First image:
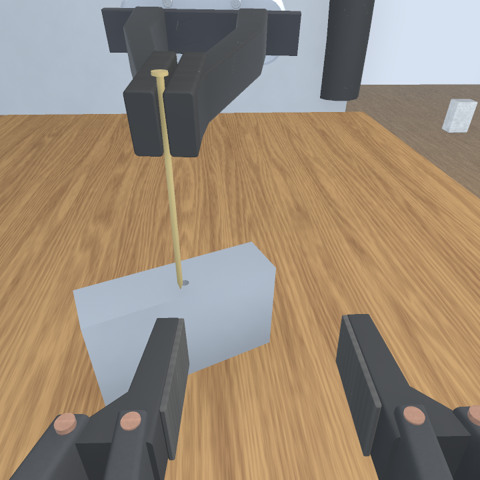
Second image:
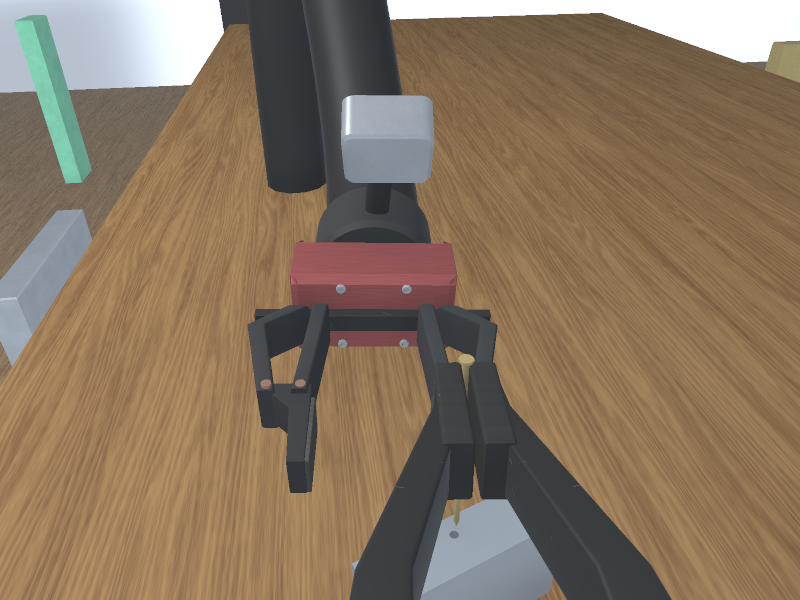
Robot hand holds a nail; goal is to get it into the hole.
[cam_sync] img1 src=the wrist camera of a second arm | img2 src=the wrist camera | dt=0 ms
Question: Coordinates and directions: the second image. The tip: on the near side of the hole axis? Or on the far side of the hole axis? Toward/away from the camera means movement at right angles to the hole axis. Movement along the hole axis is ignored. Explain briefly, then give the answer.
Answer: The second image: tip at [456, 525], hole at [454, 534]
The first image: tip at [180, 288], hole at [184, 282]
Let g be the gap along the axis, d the offset away from the second image's camera, and s the offset to the right in the second image
s ≈ 0.5 mm
In the second image it looks 3.2 mm out along the axis: 0.6 g + 0.8 d = 3.2
In the first image it looks -2.2 mm out along the axis: 0.76 g - 0.61 d + 0.21 s = -2.2
Solving: g = 0.1 mm, d = 3.9 mm
Answer: far side
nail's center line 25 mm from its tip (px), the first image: [175, 235]
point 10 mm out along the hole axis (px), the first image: [183, 262]
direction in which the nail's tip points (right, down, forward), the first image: [-0.02, 0.83, 0.56]
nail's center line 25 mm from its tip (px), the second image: [458, 479]
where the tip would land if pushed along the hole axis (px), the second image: [456, 525]
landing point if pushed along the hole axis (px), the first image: [180, 289]

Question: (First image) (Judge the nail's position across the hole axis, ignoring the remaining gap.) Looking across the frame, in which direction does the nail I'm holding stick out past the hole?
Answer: To the left.

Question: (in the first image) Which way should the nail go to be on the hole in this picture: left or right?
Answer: right
